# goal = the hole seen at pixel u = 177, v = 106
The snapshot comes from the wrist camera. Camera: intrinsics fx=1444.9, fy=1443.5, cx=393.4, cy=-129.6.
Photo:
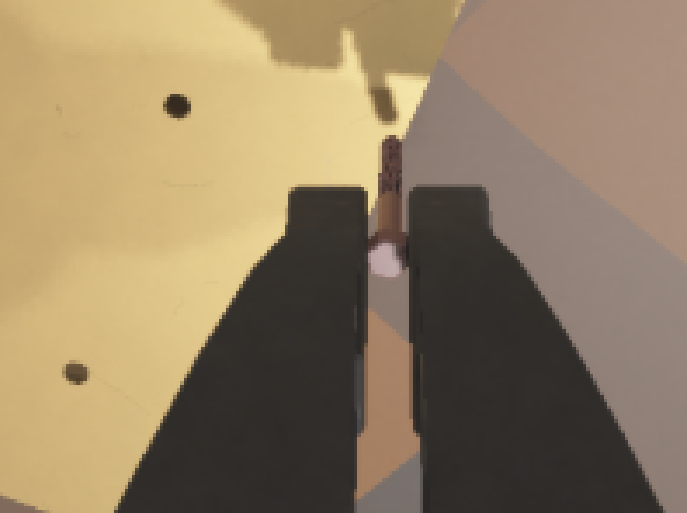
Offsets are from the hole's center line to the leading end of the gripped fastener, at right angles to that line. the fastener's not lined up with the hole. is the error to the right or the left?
to the right
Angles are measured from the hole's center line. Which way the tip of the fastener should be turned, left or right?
It should be turned to the right.
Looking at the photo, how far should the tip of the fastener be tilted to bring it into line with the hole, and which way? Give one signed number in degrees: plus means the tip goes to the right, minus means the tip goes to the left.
4°
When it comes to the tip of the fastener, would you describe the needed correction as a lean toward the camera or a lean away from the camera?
Toward
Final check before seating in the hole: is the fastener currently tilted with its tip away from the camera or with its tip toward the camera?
It is tilted with its tip 2° away from the camera.
